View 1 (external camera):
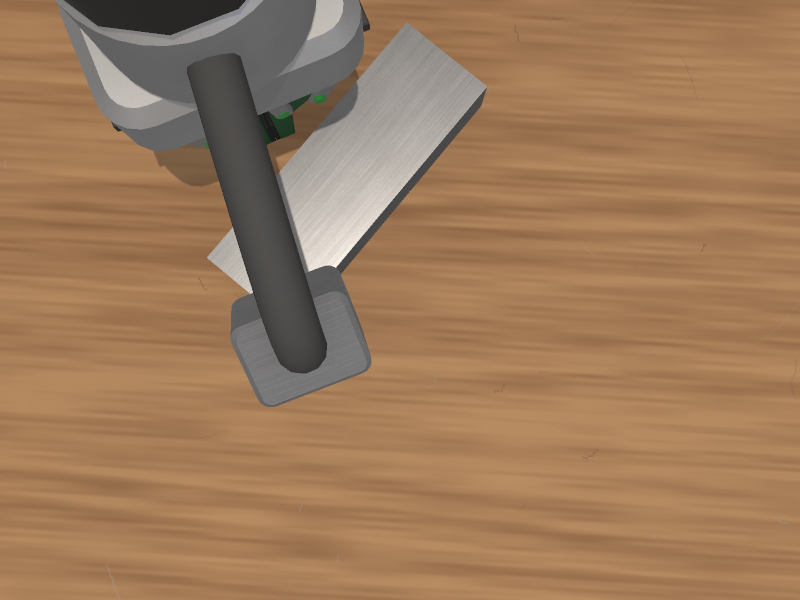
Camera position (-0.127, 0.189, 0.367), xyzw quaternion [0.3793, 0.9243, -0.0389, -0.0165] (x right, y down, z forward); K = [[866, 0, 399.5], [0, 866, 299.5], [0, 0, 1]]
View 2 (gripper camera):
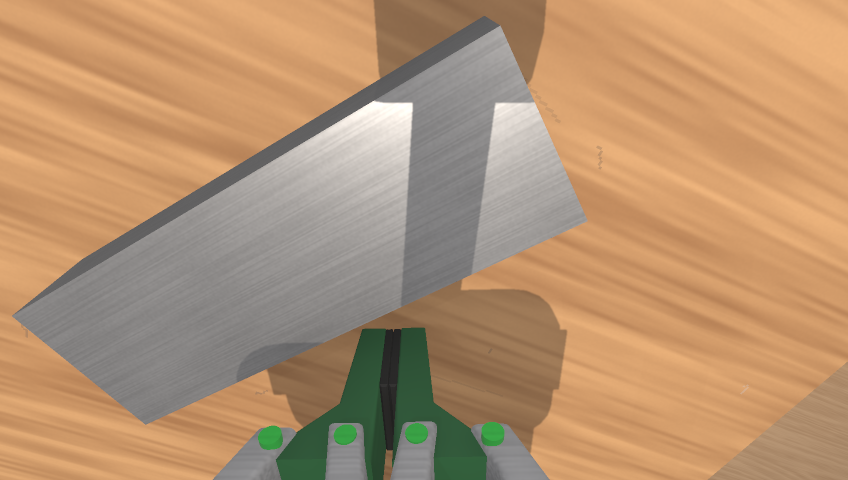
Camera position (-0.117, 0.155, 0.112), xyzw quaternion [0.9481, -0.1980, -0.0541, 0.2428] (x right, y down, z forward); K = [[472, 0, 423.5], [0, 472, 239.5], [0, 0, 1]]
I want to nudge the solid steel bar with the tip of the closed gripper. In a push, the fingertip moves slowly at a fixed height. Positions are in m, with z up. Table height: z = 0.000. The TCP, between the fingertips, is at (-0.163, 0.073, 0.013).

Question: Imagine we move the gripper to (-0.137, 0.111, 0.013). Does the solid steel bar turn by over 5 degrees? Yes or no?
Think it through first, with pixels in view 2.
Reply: The push goes from (396, 360) to (424, 215).
In view 2, it goes mostly up.
The center of mass is at (296, 243).
The push's line passes right of the center of mass.
Pushing up, right of the center of mass, turns it counterclockwise.
Answer: Yes
